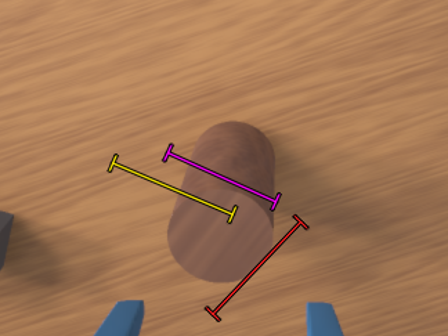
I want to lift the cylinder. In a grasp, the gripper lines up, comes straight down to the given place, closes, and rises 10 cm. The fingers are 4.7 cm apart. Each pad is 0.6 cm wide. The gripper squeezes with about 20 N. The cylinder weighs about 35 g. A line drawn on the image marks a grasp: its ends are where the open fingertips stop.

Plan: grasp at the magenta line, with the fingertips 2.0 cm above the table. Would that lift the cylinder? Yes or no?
Yes
